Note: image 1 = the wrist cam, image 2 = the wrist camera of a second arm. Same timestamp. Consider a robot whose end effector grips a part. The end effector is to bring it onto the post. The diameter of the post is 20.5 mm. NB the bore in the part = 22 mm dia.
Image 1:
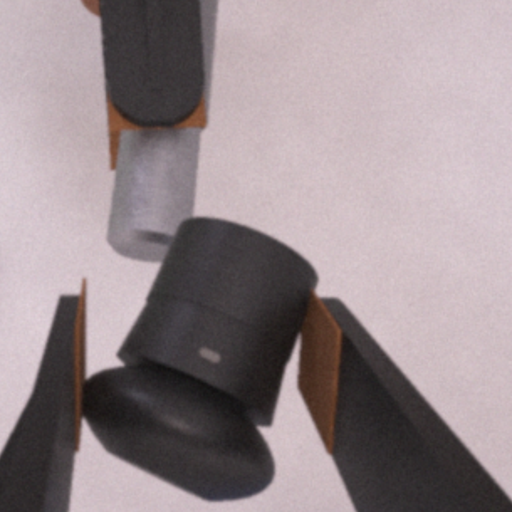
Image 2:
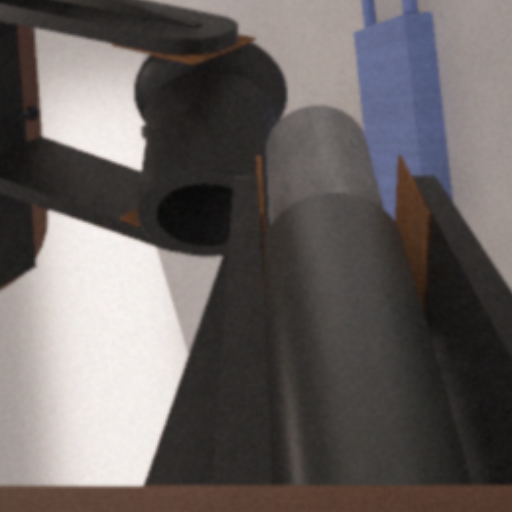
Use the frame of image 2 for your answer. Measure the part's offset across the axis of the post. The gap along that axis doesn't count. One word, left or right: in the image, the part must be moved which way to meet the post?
right

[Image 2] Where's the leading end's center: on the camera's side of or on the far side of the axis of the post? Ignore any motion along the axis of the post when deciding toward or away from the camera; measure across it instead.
far side

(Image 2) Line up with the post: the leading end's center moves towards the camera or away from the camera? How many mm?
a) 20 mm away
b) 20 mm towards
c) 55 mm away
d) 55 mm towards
b

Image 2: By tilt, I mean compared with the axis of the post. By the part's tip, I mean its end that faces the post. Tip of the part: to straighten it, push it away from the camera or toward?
Toward
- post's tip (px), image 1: (147, 252)
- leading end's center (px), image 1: (246, 254)
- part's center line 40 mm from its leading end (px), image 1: (171, 439)
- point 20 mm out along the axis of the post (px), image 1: (137, 335)
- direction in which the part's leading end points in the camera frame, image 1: [0.42, -0.84, 0.36]
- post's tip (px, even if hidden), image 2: (315, 145)
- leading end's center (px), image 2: (206, 216)
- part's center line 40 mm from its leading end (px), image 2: (210, 91)
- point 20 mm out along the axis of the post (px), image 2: (309, 101)
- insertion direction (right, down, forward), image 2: [0.00, 0.40, -0.92]
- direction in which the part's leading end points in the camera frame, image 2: [0.00, 0.66, -0.75]
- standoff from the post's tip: 5 mm
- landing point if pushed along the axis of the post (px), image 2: (205, 228)
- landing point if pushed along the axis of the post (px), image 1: (248, 232)
